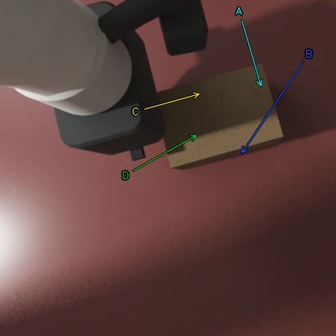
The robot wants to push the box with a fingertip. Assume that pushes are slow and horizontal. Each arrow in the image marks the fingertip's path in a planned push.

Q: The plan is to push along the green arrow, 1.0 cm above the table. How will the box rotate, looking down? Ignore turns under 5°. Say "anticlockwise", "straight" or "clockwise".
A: straight
